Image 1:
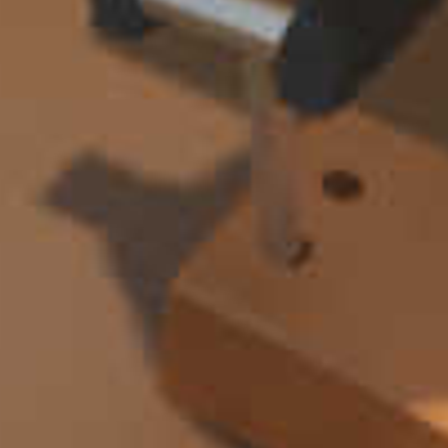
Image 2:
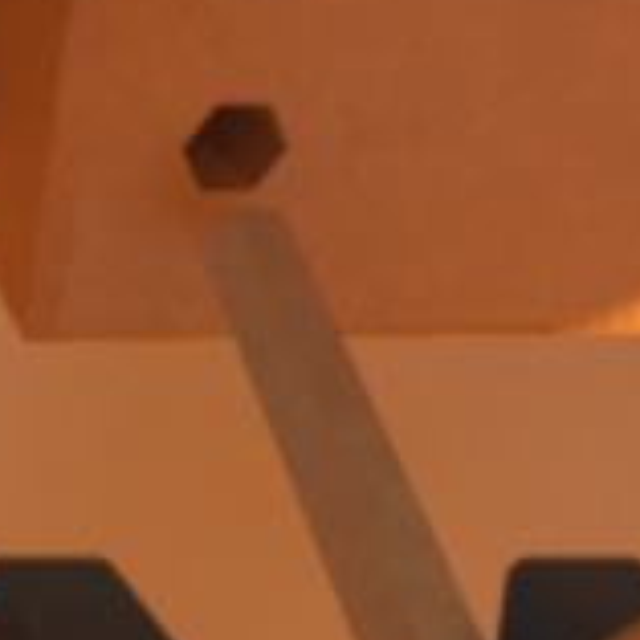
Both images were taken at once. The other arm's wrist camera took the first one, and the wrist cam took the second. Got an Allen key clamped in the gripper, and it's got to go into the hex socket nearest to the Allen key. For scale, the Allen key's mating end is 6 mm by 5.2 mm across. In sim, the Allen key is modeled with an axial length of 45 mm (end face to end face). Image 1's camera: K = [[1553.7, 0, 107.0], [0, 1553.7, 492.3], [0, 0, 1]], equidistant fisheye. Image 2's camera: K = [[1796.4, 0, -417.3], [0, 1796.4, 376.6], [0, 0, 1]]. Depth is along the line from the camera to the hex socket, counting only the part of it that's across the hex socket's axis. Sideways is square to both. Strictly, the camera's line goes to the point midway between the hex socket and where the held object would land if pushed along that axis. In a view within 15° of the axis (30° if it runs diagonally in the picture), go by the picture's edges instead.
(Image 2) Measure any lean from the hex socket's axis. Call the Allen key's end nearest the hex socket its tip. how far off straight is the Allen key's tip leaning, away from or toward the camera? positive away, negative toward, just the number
-5°
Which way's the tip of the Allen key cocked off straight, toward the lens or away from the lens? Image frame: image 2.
Toward
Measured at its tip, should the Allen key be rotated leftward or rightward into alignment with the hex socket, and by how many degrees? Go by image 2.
Leftward, 10°
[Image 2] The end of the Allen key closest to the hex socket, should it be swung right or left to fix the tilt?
It should be swung left.
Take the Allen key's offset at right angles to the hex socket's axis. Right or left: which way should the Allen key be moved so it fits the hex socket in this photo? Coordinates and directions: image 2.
right
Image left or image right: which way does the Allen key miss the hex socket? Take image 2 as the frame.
Image left
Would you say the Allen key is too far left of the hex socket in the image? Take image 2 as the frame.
Yes
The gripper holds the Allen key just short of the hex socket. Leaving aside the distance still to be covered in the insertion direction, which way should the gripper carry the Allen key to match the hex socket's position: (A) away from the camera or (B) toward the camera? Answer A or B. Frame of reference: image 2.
B
